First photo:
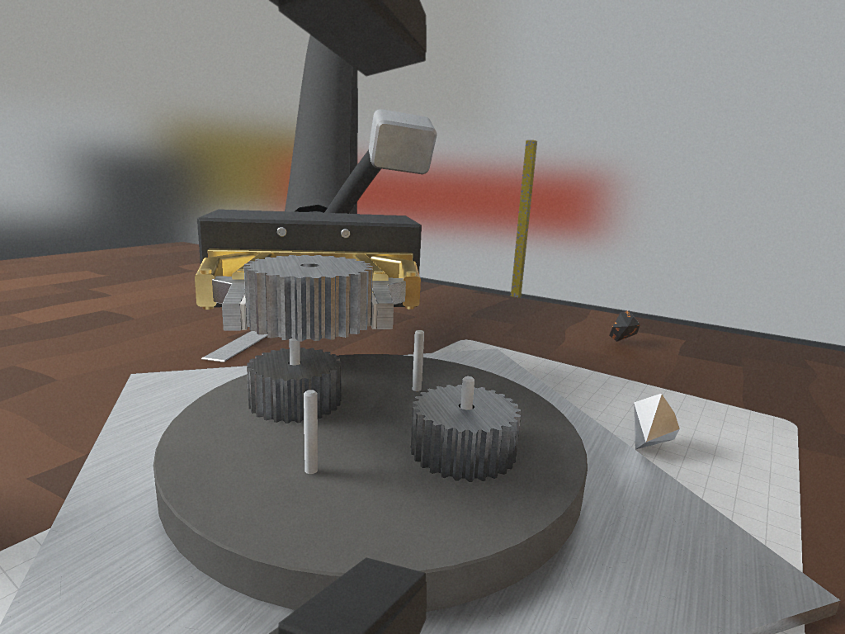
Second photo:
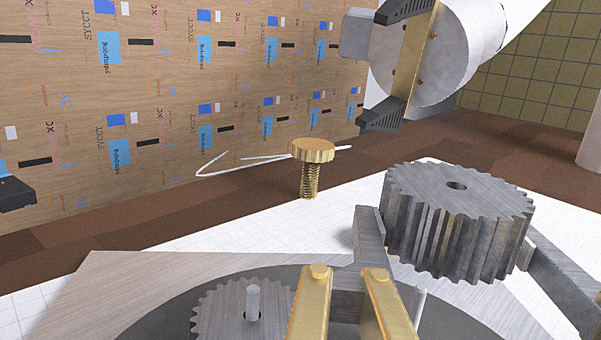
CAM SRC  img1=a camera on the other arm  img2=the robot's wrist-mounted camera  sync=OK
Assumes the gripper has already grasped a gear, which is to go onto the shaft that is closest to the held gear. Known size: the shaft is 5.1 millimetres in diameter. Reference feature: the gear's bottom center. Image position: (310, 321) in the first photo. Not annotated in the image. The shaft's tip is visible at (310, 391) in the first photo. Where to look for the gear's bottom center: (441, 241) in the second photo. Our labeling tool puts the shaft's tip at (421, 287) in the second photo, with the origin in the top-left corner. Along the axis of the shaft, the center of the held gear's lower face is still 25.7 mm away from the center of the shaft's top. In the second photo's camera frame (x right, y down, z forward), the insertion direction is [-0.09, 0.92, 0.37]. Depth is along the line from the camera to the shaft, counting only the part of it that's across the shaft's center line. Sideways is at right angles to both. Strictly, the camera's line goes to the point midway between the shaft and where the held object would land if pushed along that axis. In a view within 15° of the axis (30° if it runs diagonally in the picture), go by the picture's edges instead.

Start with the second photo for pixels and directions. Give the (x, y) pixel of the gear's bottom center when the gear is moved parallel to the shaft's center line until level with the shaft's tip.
(425, 300)
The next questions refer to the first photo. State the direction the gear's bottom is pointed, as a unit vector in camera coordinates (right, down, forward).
[-0.05, 0.96, 0.27]
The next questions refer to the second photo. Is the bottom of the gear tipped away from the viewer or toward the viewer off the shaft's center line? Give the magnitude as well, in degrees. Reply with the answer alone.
0.0°
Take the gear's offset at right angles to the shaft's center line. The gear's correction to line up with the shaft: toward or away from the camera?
Away
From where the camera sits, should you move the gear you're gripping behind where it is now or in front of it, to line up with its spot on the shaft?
Behind
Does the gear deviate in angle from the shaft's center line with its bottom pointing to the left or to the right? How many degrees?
0.0°
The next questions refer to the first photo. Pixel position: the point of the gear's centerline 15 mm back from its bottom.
(310, 283)
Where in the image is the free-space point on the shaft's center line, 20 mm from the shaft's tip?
(309, 341)
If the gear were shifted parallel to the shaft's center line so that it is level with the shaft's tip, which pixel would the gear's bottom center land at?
(311, 384)
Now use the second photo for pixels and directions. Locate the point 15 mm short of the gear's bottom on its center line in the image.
(451, 203)
